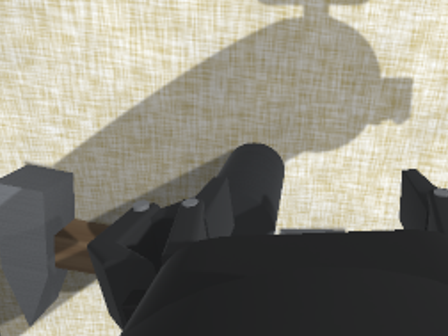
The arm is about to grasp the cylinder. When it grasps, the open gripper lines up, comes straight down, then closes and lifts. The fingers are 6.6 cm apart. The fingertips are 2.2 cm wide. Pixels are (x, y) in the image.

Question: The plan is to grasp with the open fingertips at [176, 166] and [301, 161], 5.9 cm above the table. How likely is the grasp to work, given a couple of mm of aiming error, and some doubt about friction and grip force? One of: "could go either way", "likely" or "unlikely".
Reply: unlikely
